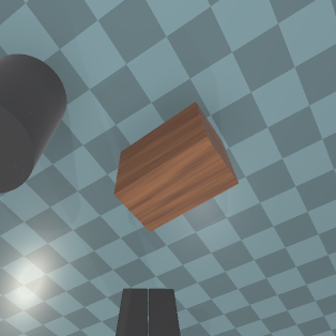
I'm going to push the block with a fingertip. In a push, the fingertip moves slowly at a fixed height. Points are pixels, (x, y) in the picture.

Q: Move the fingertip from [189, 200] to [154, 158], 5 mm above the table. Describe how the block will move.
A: It slides, and turns clockwise by about 35° (seen from above).
